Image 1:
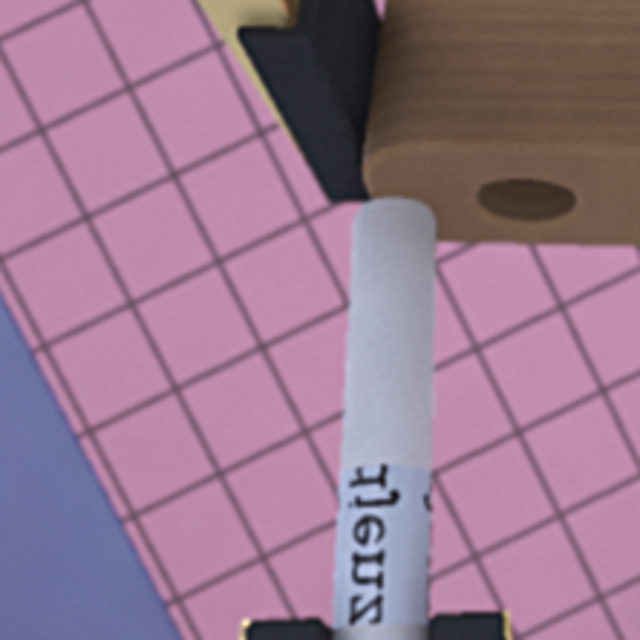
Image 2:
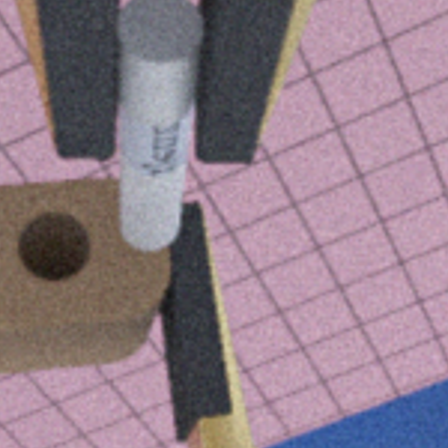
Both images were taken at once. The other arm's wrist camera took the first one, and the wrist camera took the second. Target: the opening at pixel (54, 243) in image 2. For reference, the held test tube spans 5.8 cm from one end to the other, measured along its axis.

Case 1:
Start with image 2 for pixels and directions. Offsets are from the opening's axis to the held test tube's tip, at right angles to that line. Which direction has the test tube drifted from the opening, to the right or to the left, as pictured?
It has drifted to the right.

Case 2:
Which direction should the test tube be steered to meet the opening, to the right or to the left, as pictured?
It should be steered to the left.

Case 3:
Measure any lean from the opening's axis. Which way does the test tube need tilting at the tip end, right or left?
Left

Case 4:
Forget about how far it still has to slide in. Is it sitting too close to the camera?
No
